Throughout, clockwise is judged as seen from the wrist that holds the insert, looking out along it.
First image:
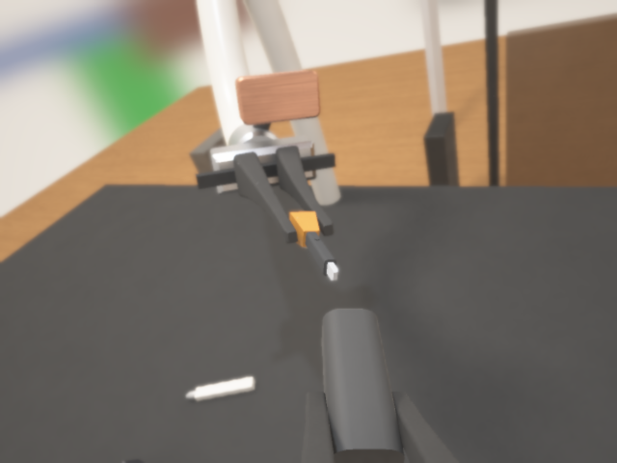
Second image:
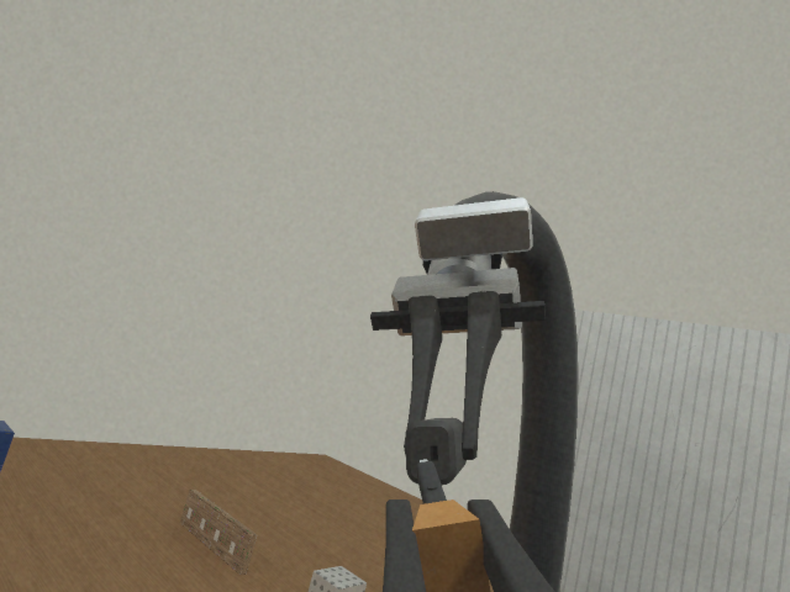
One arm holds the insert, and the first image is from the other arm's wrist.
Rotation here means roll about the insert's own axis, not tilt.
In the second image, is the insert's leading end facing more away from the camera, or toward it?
away

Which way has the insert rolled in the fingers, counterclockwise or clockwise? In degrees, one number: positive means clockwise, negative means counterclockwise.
-9
